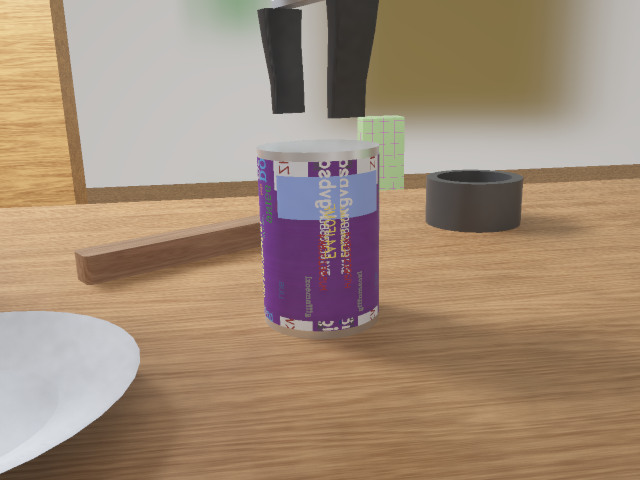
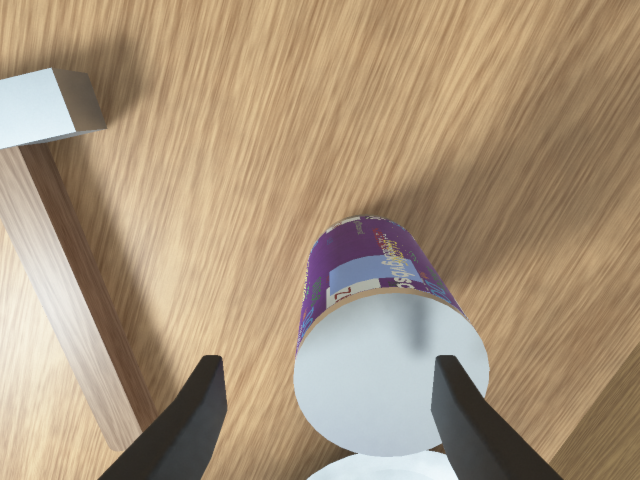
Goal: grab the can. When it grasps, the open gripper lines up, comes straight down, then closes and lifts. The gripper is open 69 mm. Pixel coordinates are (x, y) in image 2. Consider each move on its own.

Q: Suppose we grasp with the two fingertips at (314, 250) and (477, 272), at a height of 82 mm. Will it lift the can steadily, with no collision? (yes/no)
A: no

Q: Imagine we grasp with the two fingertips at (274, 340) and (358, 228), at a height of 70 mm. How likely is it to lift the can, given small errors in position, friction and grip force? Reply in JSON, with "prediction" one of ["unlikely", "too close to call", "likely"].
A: {"prediction": "unlikely"}

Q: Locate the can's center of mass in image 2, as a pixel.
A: (374, 311)
